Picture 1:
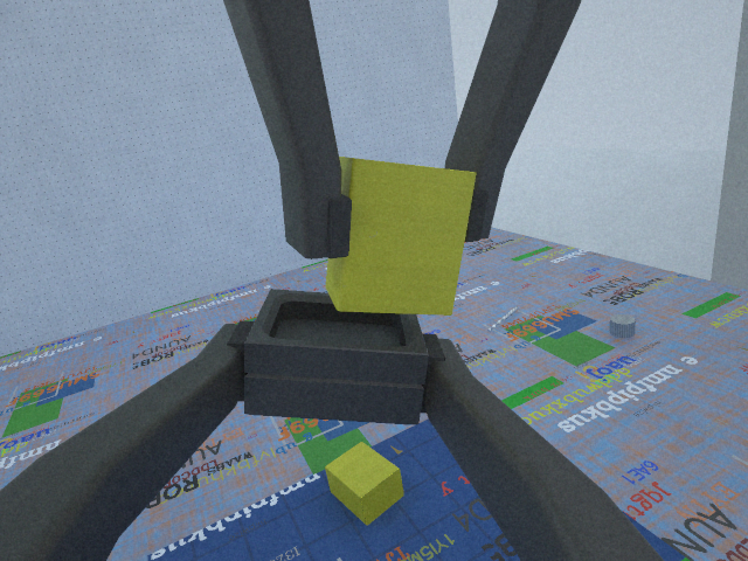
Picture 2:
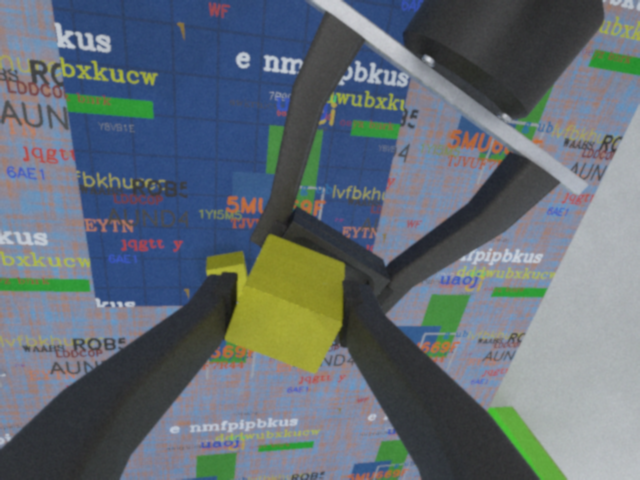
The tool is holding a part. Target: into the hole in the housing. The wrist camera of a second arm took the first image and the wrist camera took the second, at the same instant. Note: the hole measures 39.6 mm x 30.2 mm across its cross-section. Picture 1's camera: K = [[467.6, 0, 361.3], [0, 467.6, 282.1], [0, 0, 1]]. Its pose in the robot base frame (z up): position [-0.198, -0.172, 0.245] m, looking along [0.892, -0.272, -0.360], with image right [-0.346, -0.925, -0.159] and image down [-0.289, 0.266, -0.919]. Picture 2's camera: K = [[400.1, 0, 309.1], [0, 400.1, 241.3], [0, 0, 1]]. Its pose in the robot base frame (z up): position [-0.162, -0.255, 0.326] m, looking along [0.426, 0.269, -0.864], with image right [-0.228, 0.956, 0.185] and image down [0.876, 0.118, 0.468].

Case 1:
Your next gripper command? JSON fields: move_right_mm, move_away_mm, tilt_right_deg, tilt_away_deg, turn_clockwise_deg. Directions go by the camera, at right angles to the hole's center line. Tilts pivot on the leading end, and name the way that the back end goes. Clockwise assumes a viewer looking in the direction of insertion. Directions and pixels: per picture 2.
{"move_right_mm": 8.8, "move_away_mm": 11.0, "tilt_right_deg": 4, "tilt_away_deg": -3, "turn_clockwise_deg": 11}
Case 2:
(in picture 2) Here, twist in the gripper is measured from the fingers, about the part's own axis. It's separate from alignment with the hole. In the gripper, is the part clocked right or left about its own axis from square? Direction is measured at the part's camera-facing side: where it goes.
Right
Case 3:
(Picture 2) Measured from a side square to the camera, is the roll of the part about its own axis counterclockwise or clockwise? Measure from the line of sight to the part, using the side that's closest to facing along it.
Clockwise
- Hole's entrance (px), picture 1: (339, 317)
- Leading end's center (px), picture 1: (385, 300)
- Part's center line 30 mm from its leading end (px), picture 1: (399, 196)
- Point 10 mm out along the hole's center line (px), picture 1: (342, 286)
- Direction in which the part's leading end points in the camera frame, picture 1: [-0.11, 0.96, 0.26]
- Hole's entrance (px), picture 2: (317, 287)
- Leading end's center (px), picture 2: (297, 272)
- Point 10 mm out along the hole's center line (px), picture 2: (316, 298)
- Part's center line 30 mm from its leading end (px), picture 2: (285, 315)
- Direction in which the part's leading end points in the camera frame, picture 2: [0.10, -0.42, 0.90]
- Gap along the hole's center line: 0.9 cm
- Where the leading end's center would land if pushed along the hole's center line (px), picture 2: (298, 262)
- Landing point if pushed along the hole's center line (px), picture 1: (382, 327)
